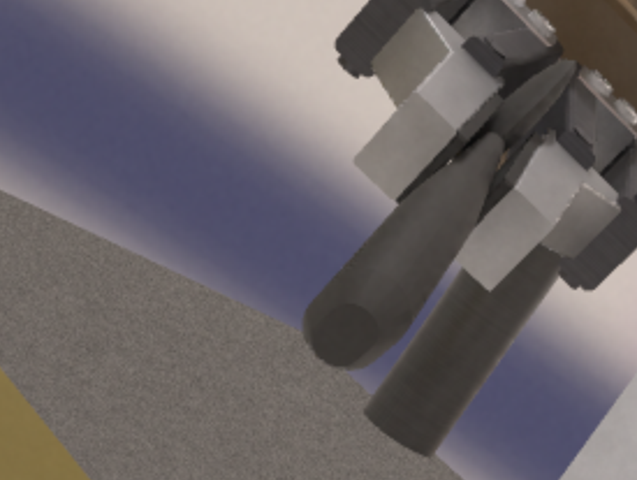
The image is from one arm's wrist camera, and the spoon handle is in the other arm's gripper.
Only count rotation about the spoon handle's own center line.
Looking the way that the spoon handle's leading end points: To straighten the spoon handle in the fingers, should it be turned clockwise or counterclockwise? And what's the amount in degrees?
clockwise, 5°

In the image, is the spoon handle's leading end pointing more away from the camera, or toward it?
toward
